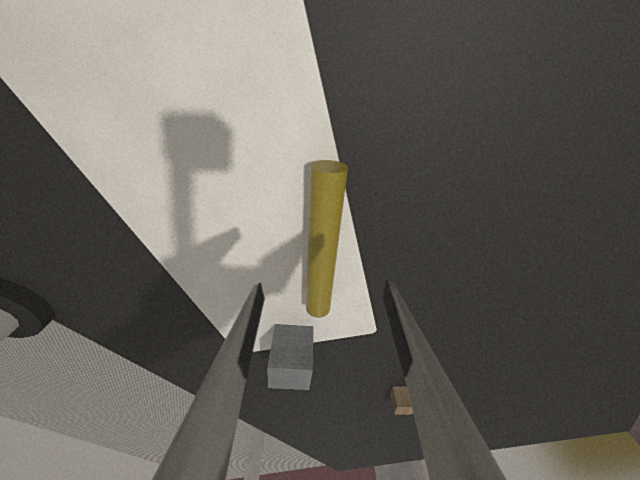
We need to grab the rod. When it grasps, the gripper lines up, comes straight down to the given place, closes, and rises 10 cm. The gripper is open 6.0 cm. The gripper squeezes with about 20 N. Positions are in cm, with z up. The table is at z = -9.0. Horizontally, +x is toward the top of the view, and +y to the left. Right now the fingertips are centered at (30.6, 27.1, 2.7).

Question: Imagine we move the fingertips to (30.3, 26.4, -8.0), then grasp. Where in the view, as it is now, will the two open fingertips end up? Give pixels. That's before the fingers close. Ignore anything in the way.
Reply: (294, 198) and (364, 197)

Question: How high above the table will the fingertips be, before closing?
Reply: 1.0 cm

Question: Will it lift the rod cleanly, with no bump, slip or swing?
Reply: Yes.
